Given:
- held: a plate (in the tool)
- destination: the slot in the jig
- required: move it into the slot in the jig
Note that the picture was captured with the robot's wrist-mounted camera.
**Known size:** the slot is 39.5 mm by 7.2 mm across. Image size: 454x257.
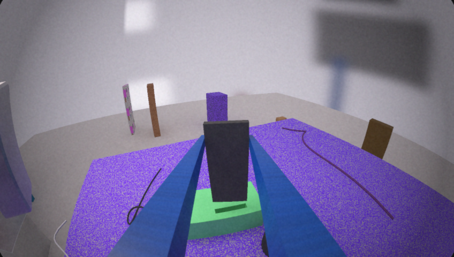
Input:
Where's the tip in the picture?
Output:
(229, 199)

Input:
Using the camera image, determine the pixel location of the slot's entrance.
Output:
(231, 208)

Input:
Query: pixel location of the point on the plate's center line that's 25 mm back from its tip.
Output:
(229, 183)

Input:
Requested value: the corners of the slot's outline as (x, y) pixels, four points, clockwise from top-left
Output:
(214, 209), (245, 203), (247, 207), (215, 213)

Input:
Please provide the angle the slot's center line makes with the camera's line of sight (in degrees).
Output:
39

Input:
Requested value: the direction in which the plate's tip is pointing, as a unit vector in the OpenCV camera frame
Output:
[0.04, 0.93, 0.37]

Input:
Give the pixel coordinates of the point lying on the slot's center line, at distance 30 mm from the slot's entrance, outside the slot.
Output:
(231, 191)

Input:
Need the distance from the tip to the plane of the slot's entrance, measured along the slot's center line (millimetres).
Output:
18

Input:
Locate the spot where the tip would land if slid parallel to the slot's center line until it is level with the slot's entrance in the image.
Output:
(229, 209)

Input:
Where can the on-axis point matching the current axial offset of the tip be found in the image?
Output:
(231, 198)

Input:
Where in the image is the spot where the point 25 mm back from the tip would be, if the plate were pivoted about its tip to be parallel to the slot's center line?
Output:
(229, 184)

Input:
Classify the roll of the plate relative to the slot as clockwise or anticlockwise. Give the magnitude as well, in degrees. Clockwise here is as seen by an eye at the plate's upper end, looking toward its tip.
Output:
14 deg clockwise

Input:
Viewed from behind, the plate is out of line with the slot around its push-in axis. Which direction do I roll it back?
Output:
Counterclockwise

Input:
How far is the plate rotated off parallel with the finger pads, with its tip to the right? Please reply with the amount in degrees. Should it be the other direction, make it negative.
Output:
2

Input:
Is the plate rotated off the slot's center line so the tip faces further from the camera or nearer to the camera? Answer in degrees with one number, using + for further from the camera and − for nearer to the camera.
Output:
-1

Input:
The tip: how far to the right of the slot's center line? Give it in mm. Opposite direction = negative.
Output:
-2

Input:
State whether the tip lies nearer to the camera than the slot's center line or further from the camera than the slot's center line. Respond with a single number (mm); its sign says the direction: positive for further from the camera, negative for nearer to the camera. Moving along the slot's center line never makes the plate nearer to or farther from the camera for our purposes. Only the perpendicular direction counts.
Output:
-2
